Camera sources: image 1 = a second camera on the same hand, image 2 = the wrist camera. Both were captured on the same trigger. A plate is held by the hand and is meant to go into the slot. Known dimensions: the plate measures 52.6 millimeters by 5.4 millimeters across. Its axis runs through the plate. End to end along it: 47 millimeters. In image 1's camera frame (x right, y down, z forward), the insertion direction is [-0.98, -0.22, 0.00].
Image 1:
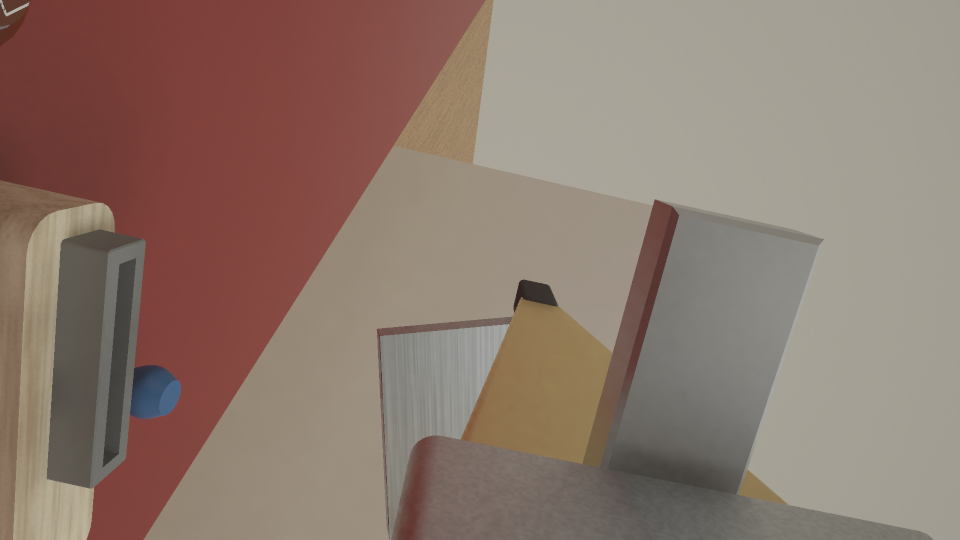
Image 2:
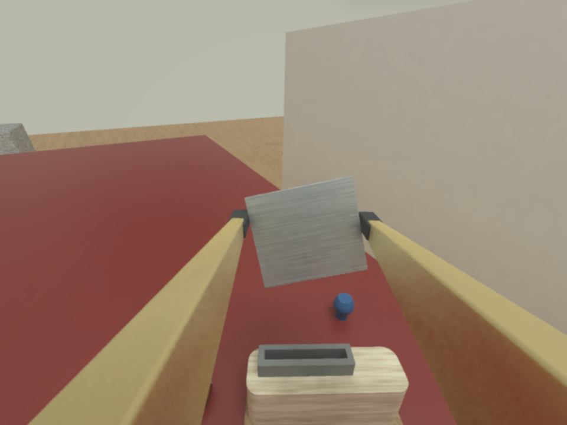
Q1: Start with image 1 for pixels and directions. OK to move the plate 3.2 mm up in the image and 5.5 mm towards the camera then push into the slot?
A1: Not yet. That move goes the wrong way. Tilt the plate's rear end 19° down in the image and 10° towards the camera, pivoting on its leading end. Move the plate 3.2 mm up in the image and 5.5 mm away from the camera. Then slide it straight in.
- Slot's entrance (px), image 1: [119, 364]
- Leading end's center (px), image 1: [383, 436]
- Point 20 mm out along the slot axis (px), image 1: [197, 382]
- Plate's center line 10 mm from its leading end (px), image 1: [424, 431]
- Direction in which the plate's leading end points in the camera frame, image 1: [-0.97, 0.07, -0.24]
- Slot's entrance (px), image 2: [305, 353]
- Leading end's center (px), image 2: [315, 277]
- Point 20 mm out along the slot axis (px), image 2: [307, 332]
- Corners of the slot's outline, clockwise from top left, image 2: [264, 349], [345, 348], [347, 358], [264, 359]
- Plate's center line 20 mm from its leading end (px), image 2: [308, 240]
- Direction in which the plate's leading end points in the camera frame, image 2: [0.20, 0.97, 0.14]
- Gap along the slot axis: 68.4 mm
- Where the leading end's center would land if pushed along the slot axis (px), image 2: [307, 363]
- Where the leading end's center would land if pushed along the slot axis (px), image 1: [103, 375]
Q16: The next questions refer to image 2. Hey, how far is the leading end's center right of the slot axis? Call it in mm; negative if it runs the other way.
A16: 1.4
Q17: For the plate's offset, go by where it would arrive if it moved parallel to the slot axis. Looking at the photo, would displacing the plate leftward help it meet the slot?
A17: Yes
